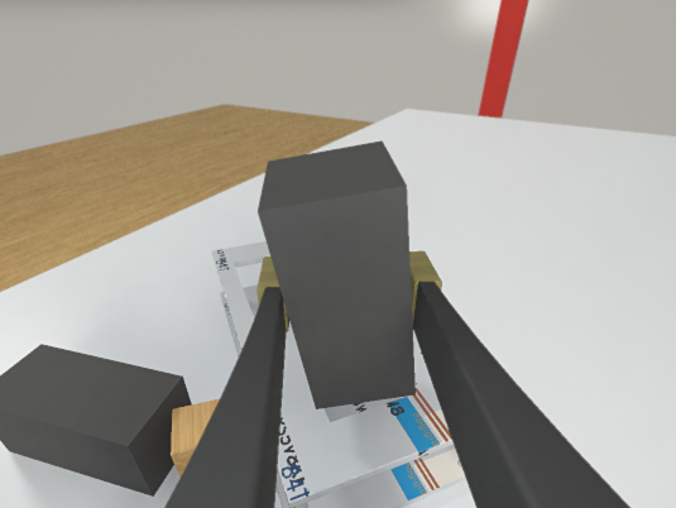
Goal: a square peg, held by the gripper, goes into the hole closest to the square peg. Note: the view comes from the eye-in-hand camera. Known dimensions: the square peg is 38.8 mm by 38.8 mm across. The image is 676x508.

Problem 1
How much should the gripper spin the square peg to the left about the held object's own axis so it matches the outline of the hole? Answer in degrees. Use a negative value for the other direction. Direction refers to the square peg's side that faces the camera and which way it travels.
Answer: -19
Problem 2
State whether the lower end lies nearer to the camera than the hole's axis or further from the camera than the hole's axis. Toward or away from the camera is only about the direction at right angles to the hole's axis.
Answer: nearer
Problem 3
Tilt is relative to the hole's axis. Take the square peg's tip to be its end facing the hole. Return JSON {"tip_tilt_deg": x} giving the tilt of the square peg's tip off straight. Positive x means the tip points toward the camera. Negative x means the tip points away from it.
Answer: {"tip_tilt_deg": -3}
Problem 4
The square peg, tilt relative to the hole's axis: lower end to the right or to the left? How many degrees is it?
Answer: right, 9°
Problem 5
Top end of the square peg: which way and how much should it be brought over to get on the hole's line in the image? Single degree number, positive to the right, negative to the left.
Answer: 9°
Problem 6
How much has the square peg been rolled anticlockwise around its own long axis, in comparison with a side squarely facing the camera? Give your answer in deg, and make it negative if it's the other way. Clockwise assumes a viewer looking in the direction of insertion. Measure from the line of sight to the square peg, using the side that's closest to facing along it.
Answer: 0
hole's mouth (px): [354, 375]
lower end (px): [359, 364]
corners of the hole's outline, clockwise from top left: [300, 359], [372, 338], [413, 394], [330, 422]
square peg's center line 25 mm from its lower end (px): [352, 321]
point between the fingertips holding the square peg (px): [344, 275]
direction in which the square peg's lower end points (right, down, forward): [0.16, 0.78, 0.60]
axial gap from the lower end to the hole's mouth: 16.6 mm
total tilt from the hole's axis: 9°
